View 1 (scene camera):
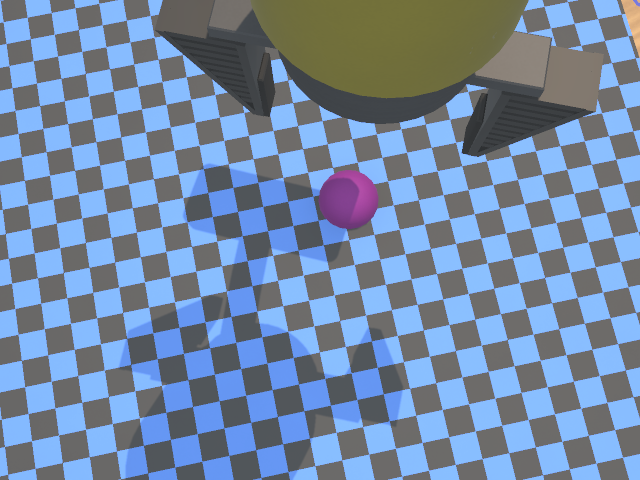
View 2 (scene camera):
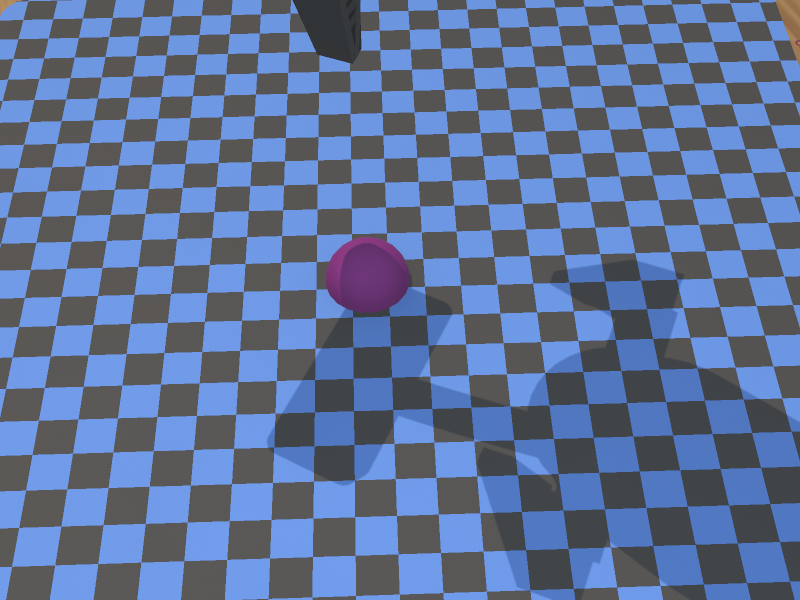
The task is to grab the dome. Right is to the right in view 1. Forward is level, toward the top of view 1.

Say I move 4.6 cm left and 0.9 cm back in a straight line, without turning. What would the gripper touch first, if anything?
Nothing
